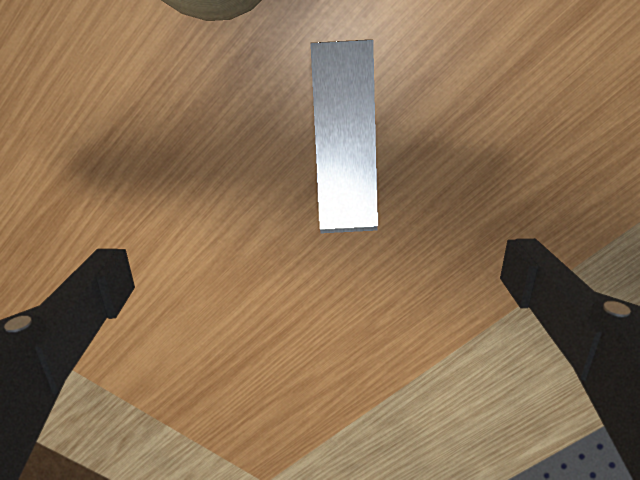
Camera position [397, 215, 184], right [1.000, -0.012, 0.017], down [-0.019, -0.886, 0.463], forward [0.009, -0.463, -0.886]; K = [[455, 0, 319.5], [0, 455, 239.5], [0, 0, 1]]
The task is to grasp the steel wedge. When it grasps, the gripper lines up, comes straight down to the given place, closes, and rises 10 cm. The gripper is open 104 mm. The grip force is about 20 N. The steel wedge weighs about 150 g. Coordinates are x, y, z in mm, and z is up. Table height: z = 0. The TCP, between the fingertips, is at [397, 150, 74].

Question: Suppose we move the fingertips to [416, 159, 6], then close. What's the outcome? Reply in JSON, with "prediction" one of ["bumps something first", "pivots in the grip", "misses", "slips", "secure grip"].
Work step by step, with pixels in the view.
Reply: Open fingertips: [231, 161] and [488, 155]
Their height above the table: 6 mm
Way in: clear.
The fingers overlap it by 10 mm from their tips.
Width at the pads: 22 mm
Once gripped, the pads press on it head-on.
Weight: about 150 g
Center of mass: [345, 159], 0 mm horizontally from the middle of where it's gripped
The pads can hold that.
Answer: {"prediction": "secure grip"}

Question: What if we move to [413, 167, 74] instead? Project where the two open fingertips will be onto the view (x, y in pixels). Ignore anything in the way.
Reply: [178, 209] and [573, 200]
